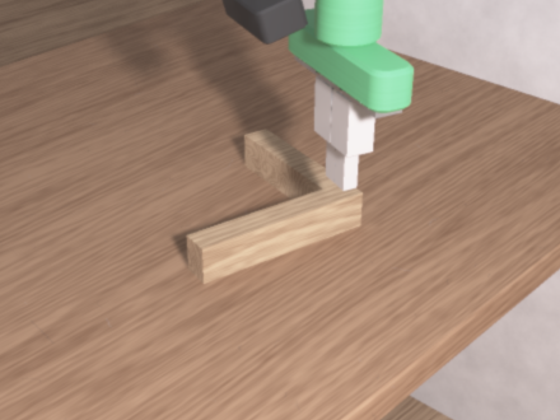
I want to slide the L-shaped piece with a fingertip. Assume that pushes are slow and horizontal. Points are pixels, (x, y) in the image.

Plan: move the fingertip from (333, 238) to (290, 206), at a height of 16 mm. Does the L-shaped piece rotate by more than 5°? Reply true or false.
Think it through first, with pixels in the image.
In the image, it goes mostly left.
The center of mass is at (284, 203).
The push's line passes through the center of mass.
Pushing left, through the center of mass, slides it with almost no turn.
Answer: false
